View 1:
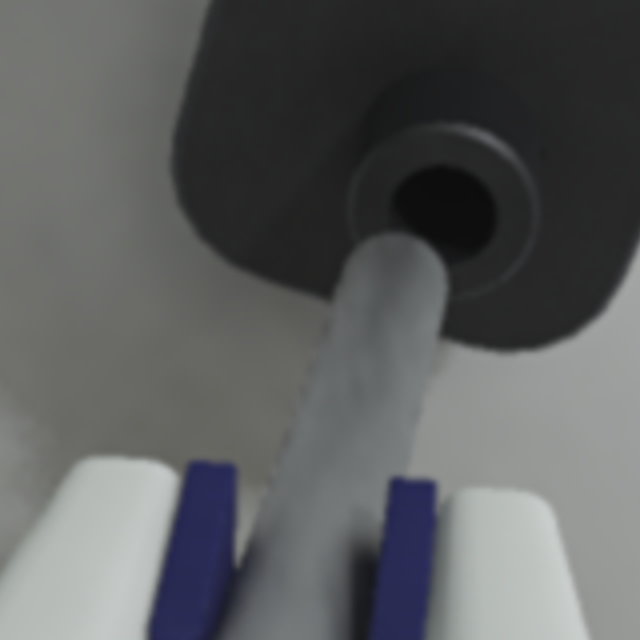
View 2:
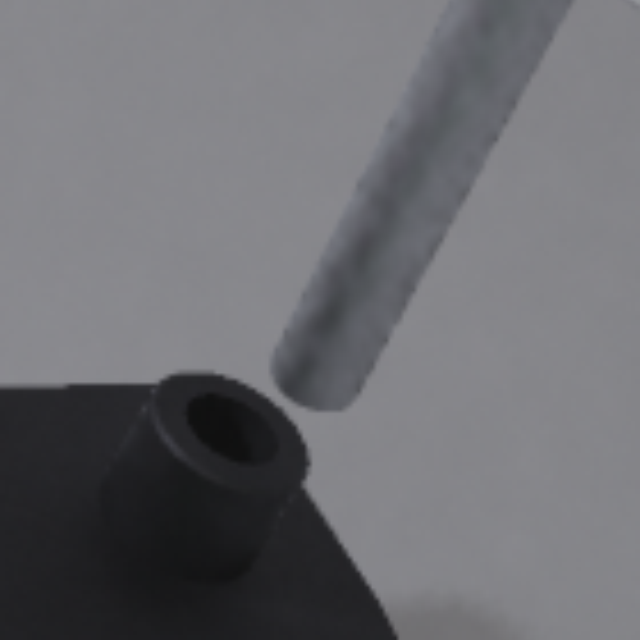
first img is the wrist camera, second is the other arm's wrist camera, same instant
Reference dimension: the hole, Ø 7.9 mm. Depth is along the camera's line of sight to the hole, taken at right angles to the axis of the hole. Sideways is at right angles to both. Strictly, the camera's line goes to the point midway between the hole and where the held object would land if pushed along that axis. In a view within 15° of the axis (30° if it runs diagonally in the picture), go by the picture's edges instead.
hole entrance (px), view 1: (442, 215)
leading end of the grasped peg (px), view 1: (394, 285)
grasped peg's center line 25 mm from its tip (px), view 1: (357, 415)
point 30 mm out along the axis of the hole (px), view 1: (419, 442)
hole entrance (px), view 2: (232, 429)
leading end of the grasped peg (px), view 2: (314, 375)
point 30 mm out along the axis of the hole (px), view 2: (413, 126)
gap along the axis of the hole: 7.9 mm
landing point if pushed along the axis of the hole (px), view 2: (268, 450)
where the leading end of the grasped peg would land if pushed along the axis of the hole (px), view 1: (401, 232)

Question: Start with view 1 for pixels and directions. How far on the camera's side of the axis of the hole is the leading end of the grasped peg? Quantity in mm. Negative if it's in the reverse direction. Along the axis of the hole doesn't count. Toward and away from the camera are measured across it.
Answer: -1.7

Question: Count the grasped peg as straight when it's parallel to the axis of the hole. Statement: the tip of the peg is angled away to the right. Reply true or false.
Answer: true

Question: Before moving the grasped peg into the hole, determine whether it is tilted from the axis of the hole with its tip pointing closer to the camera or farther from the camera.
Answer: farther

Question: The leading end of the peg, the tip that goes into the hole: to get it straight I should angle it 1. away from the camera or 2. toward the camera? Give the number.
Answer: 2
